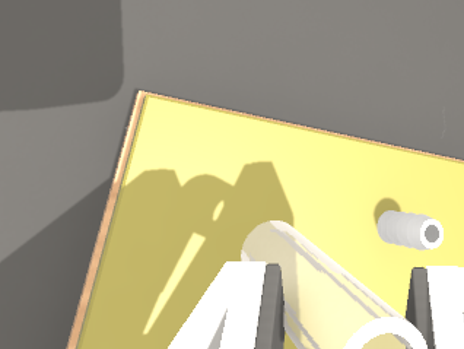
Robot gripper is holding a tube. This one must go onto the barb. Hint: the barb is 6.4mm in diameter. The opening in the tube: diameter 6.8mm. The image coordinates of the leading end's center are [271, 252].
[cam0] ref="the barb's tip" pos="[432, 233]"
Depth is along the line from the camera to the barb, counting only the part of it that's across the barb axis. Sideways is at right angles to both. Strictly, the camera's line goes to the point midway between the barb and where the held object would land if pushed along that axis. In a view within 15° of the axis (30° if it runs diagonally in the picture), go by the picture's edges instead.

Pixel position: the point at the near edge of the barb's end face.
[420, 230]

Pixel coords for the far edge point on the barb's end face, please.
[443, 236]

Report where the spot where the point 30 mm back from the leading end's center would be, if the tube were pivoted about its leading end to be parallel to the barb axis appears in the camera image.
[353, 285]

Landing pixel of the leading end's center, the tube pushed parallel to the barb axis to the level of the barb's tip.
[264, 249]

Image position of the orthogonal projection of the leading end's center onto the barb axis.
[443, 235]

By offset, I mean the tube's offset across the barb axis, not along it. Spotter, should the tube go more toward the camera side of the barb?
No

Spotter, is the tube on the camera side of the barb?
Yes

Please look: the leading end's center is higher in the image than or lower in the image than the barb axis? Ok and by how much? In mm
lower, 9 mm

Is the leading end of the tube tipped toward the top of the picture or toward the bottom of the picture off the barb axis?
up

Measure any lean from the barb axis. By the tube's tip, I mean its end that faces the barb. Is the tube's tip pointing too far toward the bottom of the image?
No

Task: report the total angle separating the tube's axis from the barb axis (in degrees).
8°
